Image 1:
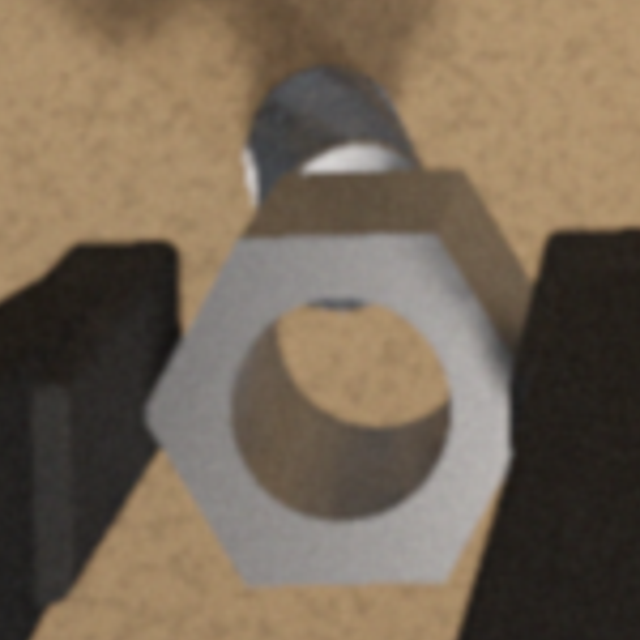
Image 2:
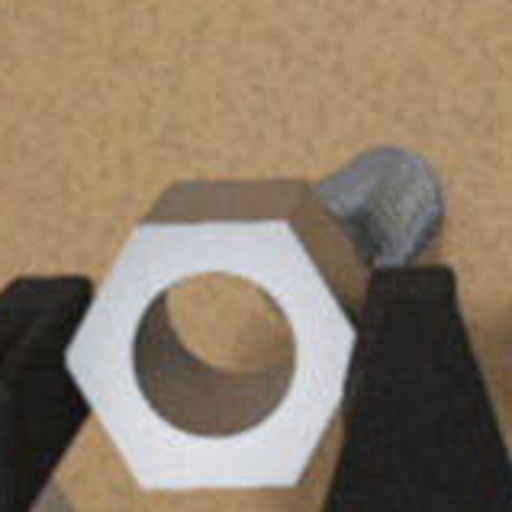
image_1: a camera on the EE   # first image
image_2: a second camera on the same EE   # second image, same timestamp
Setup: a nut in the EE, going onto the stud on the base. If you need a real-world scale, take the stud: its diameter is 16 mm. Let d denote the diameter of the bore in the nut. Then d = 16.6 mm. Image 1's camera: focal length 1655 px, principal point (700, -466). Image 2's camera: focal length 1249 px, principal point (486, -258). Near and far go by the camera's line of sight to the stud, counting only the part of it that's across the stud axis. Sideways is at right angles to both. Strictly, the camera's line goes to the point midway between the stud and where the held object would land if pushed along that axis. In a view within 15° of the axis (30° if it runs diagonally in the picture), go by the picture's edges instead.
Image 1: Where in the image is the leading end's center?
(378, 324)

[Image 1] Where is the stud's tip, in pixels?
(354, 227)

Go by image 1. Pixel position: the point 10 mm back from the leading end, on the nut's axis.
(351, 385)

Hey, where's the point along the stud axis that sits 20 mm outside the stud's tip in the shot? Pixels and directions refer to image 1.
(388, 324)

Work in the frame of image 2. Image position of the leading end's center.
(242, 295)

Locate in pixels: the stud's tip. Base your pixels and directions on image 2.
(306, 269)

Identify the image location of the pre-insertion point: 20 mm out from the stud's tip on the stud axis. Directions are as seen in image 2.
(213, 342)

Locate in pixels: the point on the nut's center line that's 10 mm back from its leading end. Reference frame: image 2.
(222, 338)

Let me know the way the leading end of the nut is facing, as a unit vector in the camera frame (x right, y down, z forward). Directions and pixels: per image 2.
[0.01, 0.01, 1.00]

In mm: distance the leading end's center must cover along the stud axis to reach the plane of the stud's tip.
14.2 mm

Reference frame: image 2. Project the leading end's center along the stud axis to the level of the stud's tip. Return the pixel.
(306, 247)

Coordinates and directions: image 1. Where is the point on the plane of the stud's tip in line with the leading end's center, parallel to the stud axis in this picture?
(354, 256)

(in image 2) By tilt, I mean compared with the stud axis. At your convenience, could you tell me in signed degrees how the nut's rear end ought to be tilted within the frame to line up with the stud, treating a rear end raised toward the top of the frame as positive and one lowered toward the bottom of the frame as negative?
+12.5°

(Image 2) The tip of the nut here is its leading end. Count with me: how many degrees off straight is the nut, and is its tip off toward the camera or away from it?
15.8 degrees, away from the camera.

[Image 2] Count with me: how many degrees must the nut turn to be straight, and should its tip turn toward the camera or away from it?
15.8 degrees, toward the camera.

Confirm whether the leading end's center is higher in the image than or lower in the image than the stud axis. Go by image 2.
Higher
